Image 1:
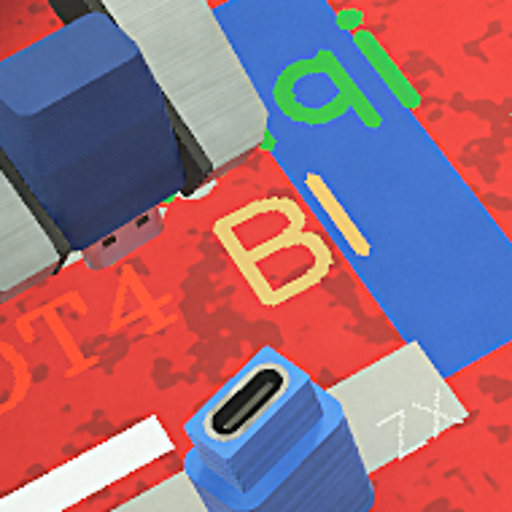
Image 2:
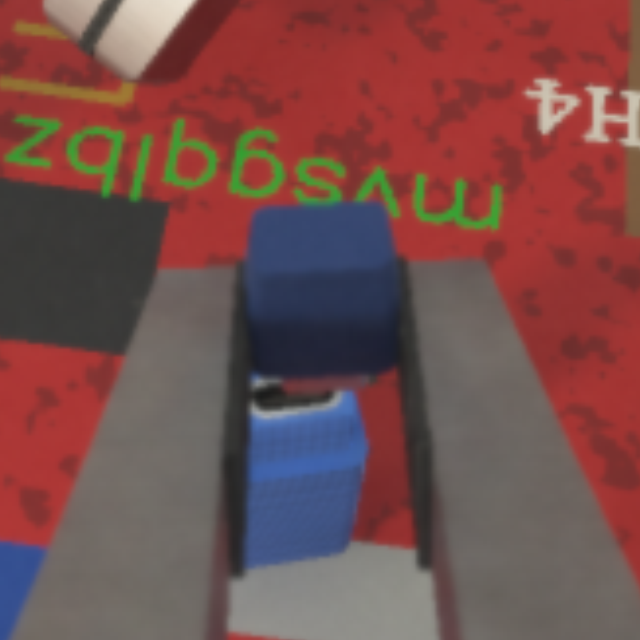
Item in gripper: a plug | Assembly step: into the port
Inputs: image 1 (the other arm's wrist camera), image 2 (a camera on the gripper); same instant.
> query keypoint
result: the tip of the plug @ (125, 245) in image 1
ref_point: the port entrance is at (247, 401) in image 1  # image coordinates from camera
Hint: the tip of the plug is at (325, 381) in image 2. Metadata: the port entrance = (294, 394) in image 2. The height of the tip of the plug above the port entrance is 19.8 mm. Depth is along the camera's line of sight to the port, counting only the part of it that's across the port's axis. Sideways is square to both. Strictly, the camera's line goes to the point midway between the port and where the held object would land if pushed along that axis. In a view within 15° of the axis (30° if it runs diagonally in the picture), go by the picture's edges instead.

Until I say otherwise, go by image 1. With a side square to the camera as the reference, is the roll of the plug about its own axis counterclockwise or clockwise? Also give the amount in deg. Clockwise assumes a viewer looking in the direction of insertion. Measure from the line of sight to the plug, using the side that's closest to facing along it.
Counterclockwise, 20°
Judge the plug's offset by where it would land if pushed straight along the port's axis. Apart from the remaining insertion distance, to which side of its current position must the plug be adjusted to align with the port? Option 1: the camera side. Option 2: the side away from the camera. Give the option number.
1
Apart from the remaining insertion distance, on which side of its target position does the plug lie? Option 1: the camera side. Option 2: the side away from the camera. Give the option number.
2
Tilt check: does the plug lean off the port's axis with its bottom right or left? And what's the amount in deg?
Left, 5°
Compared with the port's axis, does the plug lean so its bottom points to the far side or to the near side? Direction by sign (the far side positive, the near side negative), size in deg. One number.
-2
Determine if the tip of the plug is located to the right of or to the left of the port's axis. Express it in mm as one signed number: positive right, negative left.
-3.8
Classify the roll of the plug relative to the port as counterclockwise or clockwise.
Clockwise
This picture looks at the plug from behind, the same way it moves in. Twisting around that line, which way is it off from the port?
Clockwise.
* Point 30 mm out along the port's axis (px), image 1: (170, 239)
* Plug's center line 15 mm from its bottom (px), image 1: (88, 140)
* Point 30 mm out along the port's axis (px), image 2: (315, 232)
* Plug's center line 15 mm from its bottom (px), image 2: (322, 297)
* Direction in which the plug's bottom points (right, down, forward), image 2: [0.01, 0.64, 0.77]
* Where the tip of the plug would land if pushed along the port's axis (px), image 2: (310, 480)
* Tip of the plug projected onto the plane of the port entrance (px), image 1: (179, 350)
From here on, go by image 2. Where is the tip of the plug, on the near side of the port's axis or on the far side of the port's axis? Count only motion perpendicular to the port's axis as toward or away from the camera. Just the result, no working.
Near side
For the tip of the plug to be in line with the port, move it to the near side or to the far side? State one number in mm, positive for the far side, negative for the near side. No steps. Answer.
9.6
